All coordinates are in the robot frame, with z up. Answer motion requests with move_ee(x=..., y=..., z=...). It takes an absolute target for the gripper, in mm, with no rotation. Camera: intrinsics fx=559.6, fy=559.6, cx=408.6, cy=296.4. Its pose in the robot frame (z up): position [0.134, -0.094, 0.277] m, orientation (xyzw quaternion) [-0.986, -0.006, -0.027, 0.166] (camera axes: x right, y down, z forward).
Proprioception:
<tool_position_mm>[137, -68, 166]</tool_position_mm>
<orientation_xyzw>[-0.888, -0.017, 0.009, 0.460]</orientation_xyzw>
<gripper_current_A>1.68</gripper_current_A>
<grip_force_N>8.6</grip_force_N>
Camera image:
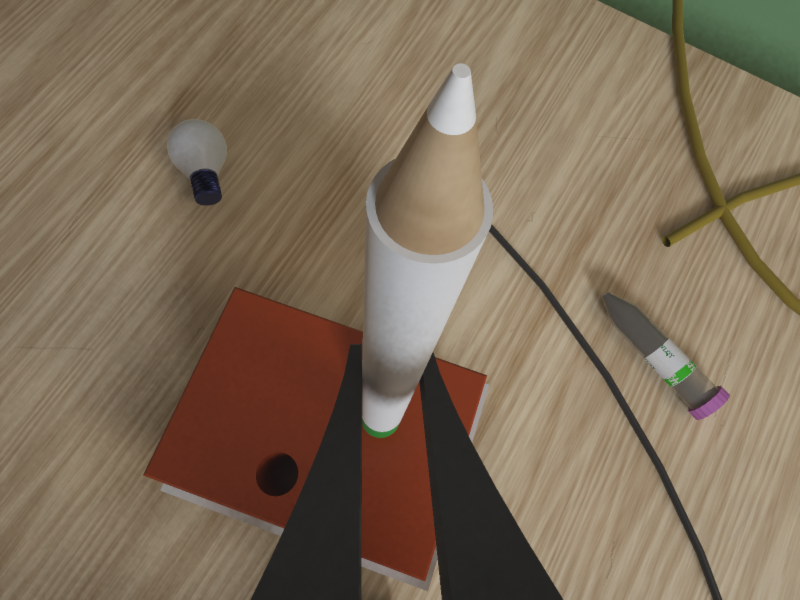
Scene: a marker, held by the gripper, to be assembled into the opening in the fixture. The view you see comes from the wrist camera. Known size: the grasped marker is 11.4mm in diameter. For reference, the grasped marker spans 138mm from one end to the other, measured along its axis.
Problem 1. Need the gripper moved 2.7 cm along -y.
move_ee(x=137, y=-95, z=166)
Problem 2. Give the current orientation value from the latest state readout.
[-0.888, -0.017, 0.009, 0.460]
